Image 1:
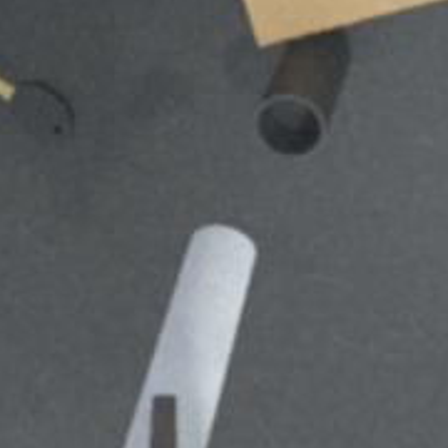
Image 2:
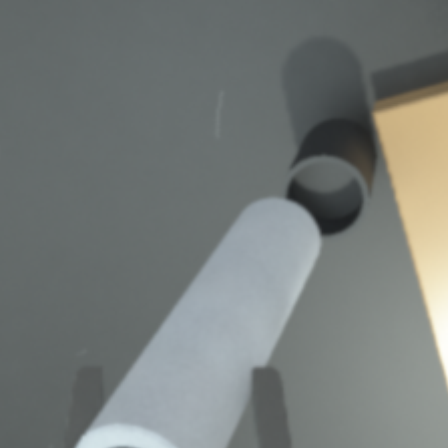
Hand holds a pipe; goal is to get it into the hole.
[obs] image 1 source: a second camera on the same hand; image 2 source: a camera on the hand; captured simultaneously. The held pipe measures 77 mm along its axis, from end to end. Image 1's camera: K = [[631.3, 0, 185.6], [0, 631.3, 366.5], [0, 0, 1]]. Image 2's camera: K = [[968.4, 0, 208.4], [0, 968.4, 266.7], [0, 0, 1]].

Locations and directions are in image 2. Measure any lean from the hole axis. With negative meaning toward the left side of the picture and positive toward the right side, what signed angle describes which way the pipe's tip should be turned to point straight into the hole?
-4°
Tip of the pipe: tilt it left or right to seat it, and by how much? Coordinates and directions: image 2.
Left by 4°
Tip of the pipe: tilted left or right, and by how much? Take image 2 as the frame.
Right by 4°
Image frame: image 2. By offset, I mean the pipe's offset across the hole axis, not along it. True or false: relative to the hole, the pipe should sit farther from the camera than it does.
True
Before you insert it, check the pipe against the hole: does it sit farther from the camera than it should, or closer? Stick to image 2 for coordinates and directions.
Closer
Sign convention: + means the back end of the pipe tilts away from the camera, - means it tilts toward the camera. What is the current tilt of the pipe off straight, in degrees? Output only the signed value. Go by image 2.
+5
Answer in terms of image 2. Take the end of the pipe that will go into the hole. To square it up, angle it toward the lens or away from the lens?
Away from the lens
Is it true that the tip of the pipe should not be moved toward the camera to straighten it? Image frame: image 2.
Yes
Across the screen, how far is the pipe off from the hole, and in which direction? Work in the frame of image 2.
6 mm to the left
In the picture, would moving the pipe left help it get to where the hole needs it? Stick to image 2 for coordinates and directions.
No
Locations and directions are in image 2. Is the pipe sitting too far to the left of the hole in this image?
Yes
